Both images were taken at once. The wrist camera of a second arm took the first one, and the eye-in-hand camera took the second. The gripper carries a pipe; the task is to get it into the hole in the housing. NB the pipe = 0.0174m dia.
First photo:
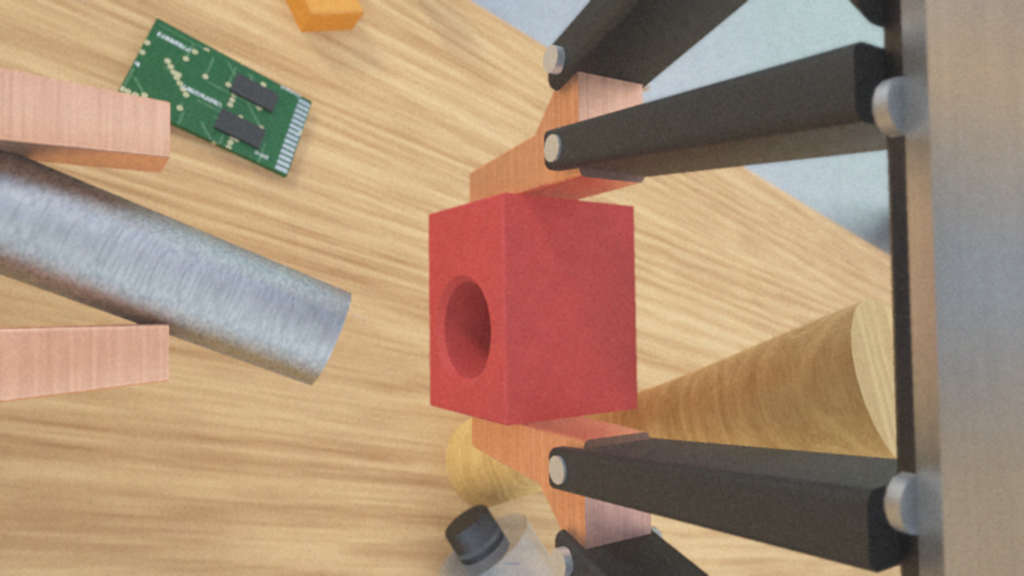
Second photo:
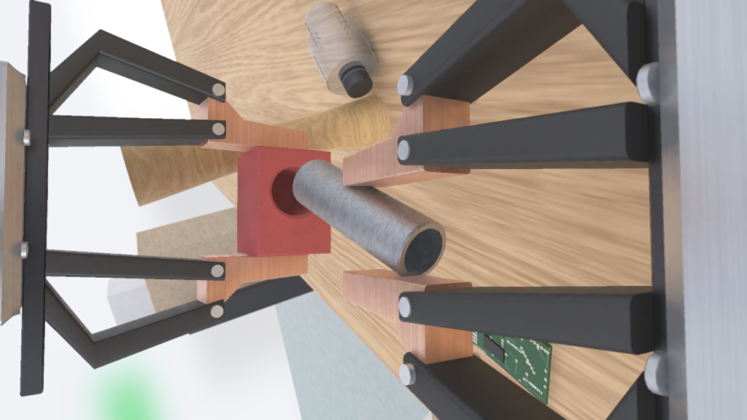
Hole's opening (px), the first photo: [461, 330]
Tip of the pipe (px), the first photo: [330, 338]
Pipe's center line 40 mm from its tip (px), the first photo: [84, 242]
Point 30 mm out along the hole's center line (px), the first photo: [315, 335]
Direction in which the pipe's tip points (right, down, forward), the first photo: [0.85, 0.39, 0.34]
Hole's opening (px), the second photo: [296, 190]
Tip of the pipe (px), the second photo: [315, 183]
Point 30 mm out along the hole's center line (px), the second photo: [326, 184]
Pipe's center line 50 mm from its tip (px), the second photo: [408, 242]
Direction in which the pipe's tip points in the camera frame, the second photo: [-0.60, -0.36, 0.71]
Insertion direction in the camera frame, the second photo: [-0.49, 0.04, 0.87]
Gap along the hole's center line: 28 mm
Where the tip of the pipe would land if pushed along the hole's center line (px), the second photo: [287, 189]
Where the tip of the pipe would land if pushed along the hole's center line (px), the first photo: [471, 333]
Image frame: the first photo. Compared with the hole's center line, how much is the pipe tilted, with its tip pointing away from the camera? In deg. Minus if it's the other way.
-10
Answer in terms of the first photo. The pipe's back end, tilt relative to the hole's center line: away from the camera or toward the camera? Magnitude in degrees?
Away, 10°
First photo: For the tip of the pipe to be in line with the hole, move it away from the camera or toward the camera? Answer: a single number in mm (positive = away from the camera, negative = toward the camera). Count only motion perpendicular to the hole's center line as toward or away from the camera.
4
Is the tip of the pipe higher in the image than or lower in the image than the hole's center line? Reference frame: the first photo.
Lower
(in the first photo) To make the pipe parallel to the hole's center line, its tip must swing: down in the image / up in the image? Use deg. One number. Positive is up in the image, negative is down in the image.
24
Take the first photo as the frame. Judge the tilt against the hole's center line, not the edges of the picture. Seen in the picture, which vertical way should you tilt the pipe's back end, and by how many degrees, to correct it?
Down, 24°
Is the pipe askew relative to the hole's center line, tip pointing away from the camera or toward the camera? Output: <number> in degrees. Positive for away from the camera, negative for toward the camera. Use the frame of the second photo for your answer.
-5
